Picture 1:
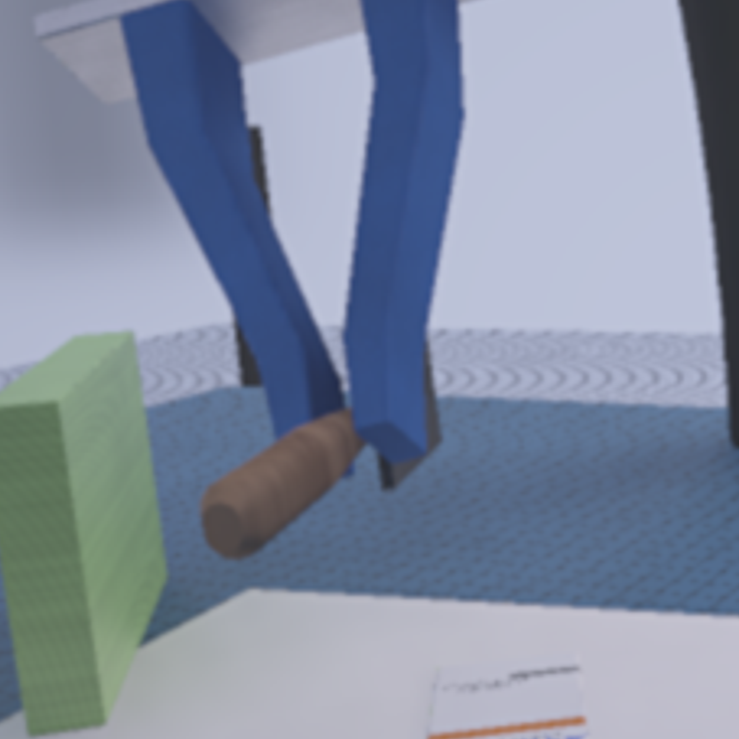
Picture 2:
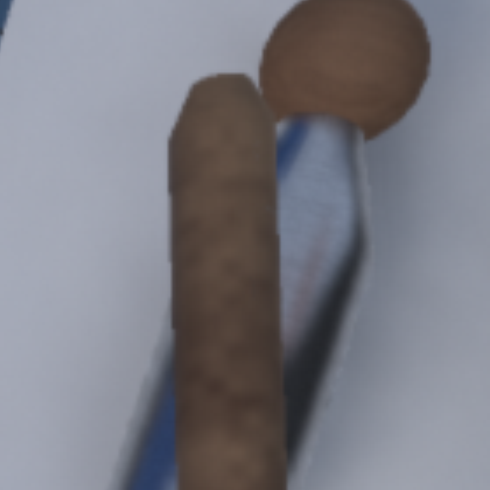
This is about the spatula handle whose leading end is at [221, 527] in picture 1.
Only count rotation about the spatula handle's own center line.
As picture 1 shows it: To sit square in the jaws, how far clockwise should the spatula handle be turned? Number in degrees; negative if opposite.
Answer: -10
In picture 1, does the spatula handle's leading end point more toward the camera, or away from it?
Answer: toward
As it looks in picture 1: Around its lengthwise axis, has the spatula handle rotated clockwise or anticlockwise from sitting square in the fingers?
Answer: clockwise
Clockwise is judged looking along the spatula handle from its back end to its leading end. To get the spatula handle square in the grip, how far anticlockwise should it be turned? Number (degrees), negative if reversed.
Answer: -10
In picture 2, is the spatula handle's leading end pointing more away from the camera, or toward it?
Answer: away
